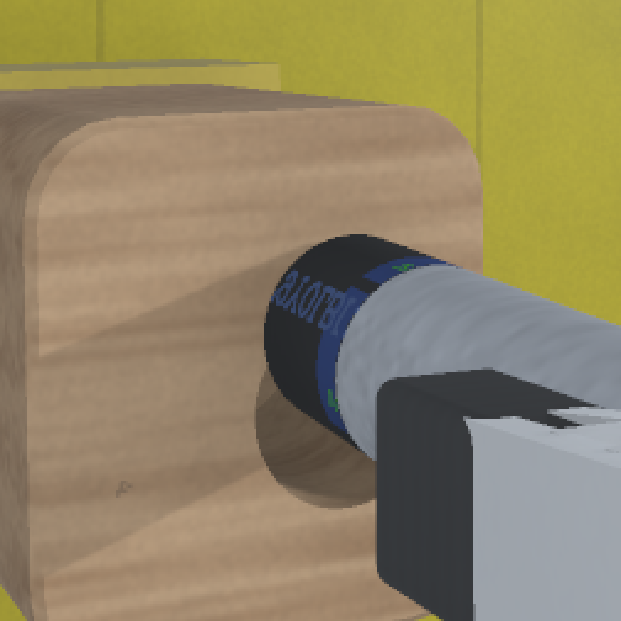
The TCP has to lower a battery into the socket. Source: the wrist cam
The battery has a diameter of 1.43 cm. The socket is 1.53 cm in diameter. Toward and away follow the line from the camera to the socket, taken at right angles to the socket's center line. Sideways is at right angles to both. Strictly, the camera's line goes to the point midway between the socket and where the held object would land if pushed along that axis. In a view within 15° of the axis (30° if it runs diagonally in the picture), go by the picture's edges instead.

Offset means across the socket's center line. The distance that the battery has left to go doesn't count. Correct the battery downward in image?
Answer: Yes
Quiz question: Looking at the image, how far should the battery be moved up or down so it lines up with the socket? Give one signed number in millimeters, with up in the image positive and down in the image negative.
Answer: -5.5 mm
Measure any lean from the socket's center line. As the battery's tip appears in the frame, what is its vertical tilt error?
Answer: Tip tilted up
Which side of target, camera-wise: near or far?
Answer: Near.
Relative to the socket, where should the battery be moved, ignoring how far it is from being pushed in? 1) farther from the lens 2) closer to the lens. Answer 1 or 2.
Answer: 1
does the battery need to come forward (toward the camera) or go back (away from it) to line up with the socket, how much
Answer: back, 2.8 mm
